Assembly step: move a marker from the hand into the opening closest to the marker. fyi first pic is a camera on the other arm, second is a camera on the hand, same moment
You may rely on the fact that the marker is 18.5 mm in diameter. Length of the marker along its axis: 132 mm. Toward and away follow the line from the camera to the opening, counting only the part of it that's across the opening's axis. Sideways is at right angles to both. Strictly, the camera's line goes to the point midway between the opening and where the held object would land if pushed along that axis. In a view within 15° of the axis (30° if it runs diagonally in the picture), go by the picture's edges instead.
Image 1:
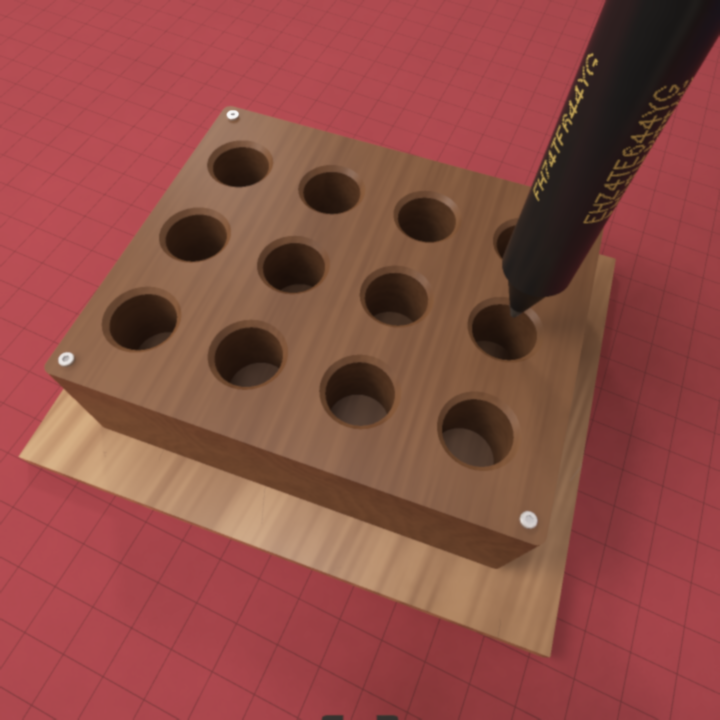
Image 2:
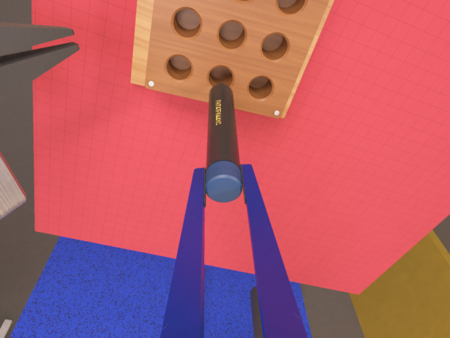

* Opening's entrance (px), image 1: (505, 328)
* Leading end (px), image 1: (513, 314)
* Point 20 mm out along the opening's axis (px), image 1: (524, 291)
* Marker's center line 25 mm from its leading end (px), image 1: (539, 262)
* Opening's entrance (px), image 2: (220, 79)
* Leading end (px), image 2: (220, 83)
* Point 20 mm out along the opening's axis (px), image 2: (220, 89)
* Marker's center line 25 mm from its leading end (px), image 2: (221, 96)
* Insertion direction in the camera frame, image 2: [-0.02, -0.62, 0.79]
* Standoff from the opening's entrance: 0.008 m
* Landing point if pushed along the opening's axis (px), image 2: (220, 79)
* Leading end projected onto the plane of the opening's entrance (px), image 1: (506, 328)
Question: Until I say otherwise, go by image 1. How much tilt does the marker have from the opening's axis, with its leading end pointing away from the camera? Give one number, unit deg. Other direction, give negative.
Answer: -0.1
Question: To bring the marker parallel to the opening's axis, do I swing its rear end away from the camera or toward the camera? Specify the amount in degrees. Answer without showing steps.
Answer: 0.1° toward
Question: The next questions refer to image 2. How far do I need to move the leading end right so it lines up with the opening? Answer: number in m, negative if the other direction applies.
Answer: 0.000
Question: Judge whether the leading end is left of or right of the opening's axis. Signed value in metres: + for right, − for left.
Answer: 0.000
